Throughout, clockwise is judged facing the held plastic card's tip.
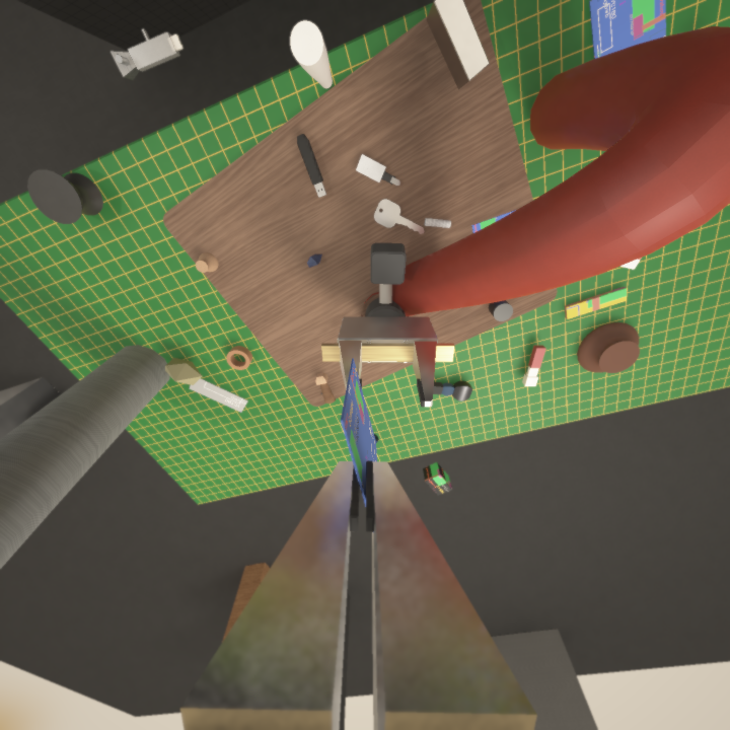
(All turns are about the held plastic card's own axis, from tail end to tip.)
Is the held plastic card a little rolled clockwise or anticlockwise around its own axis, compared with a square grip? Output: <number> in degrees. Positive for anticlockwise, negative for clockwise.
-15

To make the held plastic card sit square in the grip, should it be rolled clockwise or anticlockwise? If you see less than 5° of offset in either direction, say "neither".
Anticlockwise
